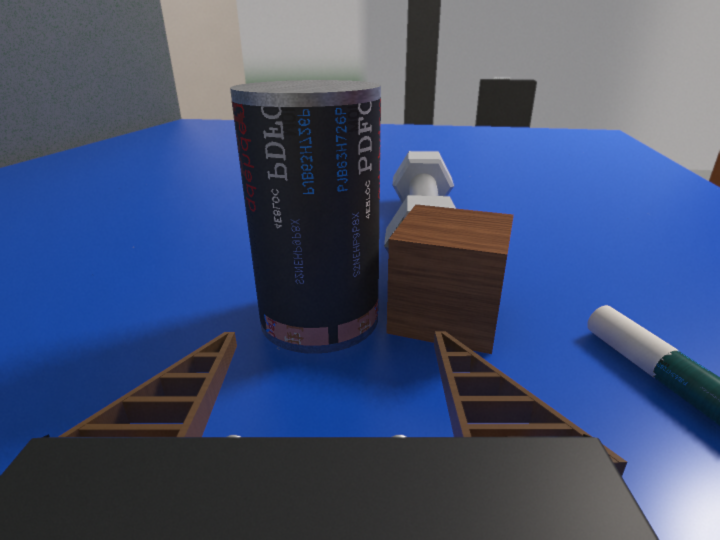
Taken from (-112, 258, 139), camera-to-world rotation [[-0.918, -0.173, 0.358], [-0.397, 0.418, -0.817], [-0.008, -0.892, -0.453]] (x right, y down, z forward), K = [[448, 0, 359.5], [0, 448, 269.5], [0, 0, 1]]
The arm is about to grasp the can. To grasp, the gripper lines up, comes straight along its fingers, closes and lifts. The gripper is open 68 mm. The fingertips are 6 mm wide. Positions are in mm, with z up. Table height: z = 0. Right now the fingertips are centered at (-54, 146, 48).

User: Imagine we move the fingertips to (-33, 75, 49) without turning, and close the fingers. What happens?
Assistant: A finger hits the can on the way in.

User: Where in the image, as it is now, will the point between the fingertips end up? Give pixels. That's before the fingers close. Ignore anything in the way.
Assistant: (362, 249)

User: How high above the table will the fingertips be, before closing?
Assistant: 49 mm

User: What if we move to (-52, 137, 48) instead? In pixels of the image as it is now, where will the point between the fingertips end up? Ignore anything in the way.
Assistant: (341, 323)

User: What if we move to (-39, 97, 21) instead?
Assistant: (354, 323)

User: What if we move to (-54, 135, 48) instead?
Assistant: (348, 322)

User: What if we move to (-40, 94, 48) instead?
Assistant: (360, 268)

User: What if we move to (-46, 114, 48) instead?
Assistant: (354, 291)

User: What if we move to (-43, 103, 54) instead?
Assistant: (357, 265)
